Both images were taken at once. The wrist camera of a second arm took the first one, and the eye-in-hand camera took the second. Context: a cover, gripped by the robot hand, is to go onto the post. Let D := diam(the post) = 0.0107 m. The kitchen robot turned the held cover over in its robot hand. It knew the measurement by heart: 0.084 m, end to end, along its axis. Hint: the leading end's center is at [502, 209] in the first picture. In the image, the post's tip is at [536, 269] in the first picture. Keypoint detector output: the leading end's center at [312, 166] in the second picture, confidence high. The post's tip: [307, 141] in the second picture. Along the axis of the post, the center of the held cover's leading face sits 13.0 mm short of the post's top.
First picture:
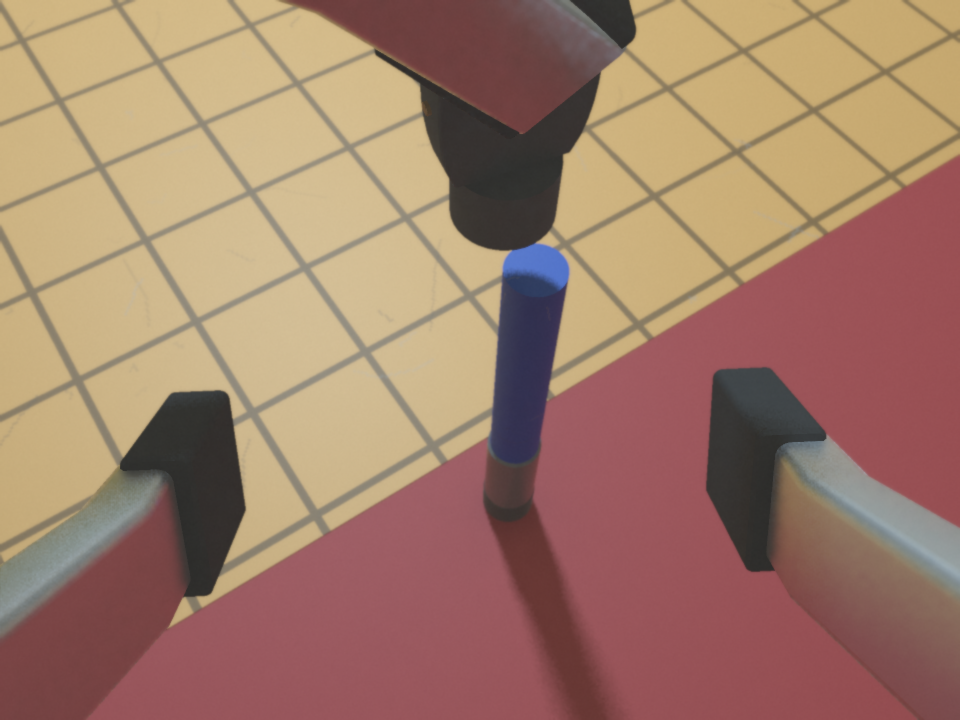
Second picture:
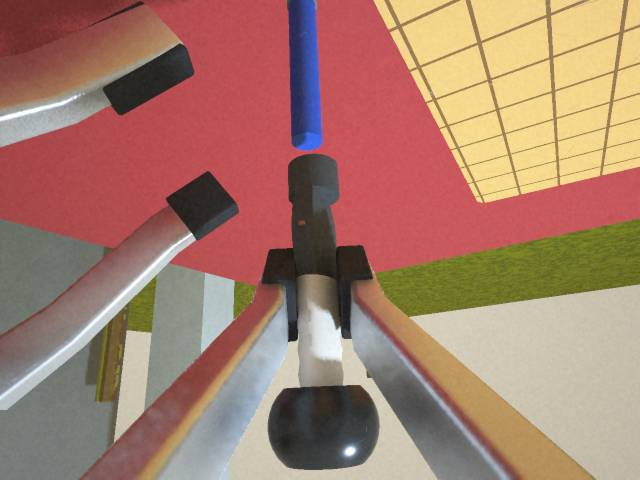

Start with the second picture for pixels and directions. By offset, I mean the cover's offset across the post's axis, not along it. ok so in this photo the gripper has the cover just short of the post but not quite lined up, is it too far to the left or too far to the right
too far to the right
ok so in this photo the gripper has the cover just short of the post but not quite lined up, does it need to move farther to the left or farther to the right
farther to the left
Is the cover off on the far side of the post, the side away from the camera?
No
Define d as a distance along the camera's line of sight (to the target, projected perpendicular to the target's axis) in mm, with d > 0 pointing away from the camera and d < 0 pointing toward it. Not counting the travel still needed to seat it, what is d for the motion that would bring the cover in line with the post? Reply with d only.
6
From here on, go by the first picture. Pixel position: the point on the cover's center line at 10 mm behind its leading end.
[505, 162]
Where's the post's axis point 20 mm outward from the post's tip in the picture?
[546, 183]
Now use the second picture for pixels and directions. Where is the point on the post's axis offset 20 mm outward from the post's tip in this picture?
[309, 194]
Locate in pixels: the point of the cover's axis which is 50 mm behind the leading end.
[319, 324]
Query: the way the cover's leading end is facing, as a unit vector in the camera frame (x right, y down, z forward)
[-0.04, -0.94, 0.35]
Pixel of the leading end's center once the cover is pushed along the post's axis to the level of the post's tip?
[311, 131]
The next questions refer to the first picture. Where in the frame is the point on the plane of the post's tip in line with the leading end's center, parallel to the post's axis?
[499, 263]
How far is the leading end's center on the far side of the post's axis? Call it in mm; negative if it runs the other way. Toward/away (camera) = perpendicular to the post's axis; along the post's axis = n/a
+1
